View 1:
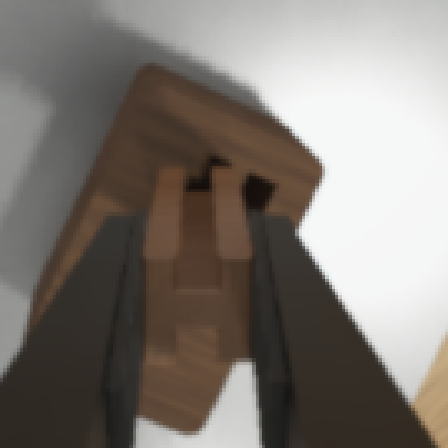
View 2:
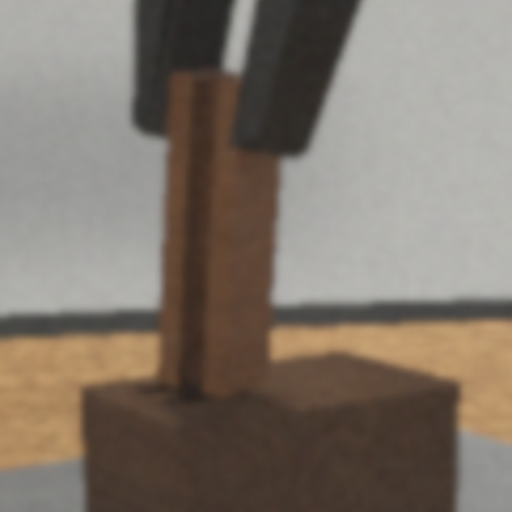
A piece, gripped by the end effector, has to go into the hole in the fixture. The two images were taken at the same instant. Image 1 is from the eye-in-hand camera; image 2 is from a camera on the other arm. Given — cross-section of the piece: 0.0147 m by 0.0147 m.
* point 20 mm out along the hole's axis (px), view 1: [237, 240]
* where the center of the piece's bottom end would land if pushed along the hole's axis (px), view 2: [213, 395]
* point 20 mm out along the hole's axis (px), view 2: [191, 283]
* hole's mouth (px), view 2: [192, 391]

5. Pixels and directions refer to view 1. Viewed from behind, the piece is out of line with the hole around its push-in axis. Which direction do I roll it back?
Clockwise

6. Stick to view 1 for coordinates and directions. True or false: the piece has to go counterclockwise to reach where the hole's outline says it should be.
False.

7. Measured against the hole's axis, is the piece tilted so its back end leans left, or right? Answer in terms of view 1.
left

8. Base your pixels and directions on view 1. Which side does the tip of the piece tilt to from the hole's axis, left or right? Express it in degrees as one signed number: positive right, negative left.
4
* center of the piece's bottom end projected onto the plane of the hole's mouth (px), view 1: [197, 201]

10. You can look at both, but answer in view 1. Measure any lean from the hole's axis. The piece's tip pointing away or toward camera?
away

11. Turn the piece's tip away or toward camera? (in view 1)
toward
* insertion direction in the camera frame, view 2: [-0.03, 0.98, 0.22]
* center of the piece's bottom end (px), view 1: [198, 204]
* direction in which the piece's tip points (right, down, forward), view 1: [0.00, -0.02, 1.00]
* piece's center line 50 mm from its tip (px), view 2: [228, 107]
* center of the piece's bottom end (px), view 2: [213, 383]
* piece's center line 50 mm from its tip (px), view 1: [197, 295]
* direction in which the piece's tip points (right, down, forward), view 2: [-0.11, 0.95, 0.31]

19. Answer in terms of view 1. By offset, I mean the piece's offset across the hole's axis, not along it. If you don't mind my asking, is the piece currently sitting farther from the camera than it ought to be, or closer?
closer

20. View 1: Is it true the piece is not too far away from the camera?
Yes
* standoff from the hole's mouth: 2.2 mm
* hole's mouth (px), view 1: [223, 205]

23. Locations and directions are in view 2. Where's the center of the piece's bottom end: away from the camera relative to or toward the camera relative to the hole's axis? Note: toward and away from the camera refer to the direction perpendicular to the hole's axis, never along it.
toward

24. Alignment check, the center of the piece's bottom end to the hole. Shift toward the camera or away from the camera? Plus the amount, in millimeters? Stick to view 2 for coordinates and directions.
away, 3.7 mm
